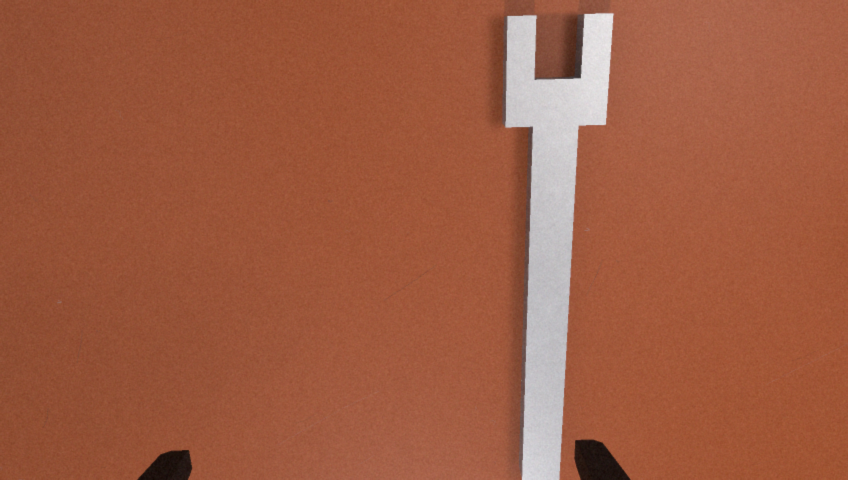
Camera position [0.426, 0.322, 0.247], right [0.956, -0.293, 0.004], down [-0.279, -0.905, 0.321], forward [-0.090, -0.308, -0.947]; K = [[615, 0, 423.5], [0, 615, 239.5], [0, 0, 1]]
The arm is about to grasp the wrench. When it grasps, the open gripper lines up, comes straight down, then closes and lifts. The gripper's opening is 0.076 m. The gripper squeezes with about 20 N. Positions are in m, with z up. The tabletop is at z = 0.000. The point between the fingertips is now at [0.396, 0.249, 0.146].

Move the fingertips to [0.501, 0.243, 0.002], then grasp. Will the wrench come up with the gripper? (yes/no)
no
